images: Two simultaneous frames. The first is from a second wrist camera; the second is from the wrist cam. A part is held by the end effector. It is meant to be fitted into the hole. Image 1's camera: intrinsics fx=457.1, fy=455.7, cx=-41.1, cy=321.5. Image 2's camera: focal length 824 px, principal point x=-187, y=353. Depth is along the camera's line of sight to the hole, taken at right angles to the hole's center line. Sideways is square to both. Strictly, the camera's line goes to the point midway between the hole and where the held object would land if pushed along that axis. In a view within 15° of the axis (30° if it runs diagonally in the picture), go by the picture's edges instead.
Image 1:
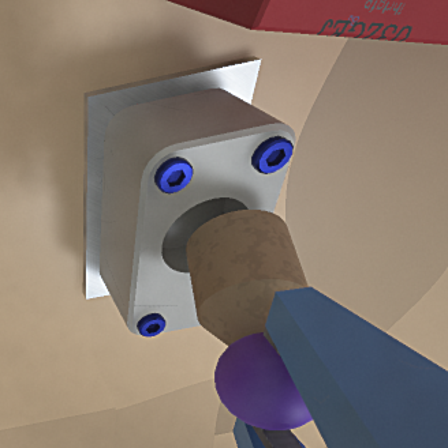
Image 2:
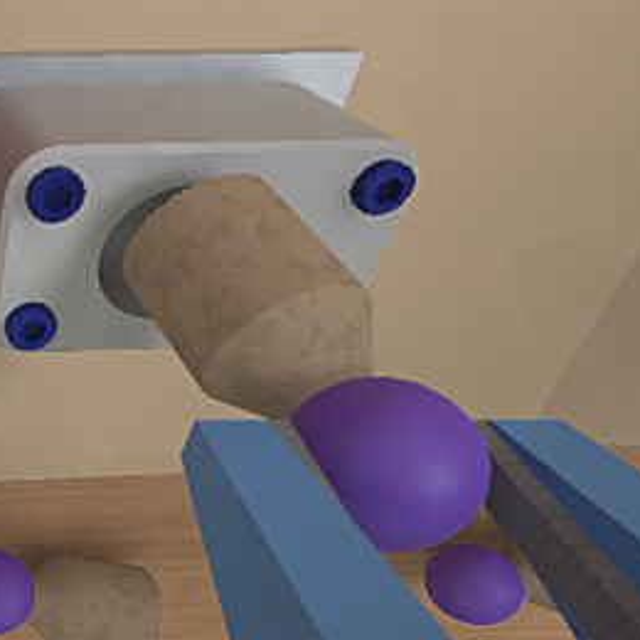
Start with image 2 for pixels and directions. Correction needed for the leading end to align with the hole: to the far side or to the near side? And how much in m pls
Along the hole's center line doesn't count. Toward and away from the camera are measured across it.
far side, 0.0030 m

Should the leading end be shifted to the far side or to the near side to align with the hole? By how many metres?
far side, 0.0030 m

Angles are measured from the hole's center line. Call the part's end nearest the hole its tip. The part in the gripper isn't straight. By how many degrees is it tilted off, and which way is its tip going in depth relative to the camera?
19°, tip toward the camera

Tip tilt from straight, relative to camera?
19° toward the camera.

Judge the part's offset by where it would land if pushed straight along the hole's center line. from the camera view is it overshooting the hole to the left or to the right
to the right
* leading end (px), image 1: x=234, y=241
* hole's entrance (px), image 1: x=205, y=237
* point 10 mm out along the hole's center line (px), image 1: x=229, y=263
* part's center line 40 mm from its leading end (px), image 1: x=279, y=416
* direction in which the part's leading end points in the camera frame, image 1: [0.15, -0.82, 0.55]
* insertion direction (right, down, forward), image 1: [-0.09, -0.67, 0.74]
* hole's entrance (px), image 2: x=172, y=255
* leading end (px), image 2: x=193, y=233
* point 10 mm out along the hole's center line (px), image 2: x=208, y=296
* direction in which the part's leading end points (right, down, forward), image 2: [-0.25, -0.75, 0.61]
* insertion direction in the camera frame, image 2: [-0.06, -0.57, 0.82]
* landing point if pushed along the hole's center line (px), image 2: x=182, y=222
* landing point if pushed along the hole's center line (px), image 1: x=226, y=233
